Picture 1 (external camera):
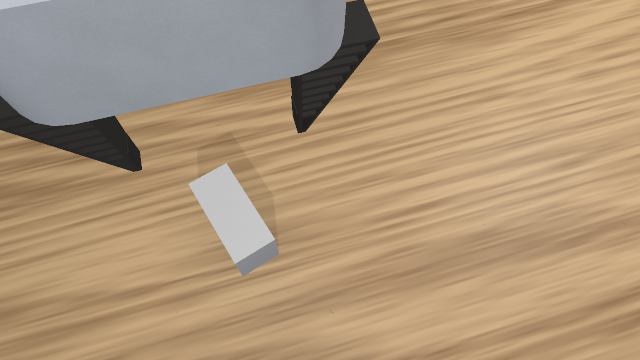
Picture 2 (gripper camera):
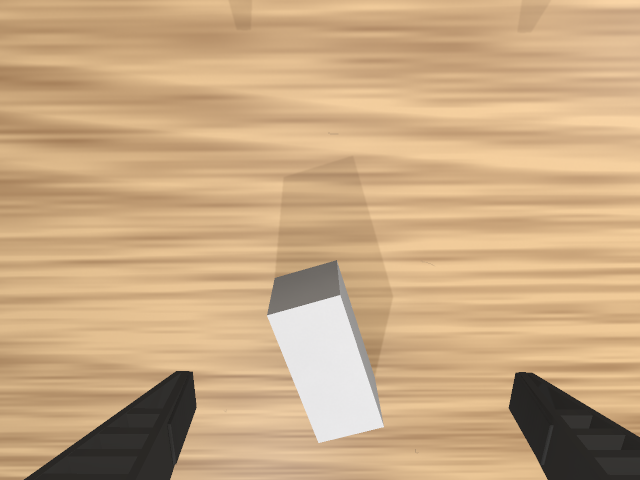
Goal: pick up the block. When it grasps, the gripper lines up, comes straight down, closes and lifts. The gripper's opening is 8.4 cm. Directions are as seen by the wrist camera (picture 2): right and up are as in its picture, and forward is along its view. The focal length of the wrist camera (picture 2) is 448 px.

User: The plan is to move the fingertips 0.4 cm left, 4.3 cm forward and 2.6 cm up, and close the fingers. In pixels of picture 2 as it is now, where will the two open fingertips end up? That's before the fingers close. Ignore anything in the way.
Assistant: [217, 276] and [449, 277]

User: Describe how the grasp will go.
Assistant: It slips out as the fingers close.
